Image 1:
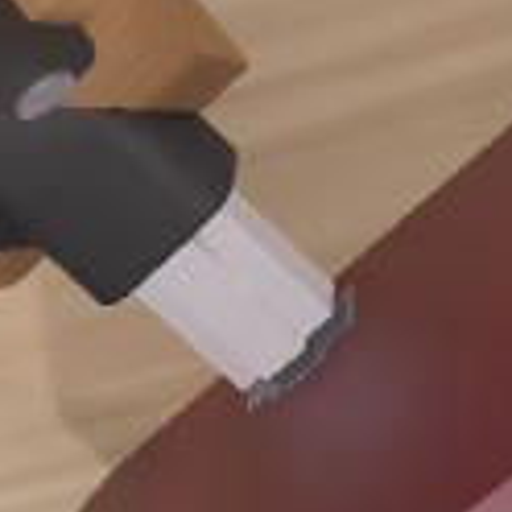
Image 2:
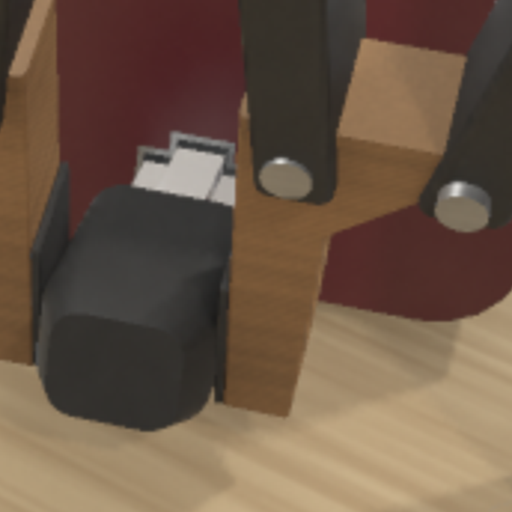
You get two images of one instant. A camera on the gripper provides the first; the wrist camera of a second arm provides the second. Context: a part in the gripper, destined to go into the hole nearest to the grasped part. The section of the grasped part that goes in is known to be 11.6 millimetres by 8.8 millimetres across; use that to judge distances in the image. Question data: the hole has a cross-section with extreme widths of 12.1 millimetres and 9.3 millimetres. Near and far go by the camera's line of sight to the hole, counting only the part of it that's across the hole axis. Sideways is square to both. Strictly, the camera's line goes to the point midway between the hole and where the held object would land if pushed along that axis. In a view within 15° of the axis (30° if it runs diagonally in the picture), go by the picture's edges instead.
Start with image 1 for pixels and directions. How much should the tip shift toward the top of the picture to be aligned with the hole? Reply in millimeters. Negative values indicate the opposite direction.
0

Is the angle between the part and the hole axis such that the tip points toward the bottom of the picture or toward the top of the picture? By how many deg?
0°
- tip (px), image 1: [290, 338]
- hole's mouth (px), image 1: [301, 347]
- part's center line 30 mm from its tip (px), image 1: [54, 118]
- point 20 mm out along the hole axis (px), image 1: [147, 202]
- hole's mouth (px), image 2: [196, 193]
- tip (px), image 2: [195, 198]
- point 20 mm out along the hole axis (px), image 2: [158, 271]
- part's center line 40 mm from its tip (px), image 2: [115, 367]
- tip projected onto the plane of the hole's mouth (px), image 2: [197, 193]
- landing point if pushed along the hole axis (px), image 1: [300, 347]
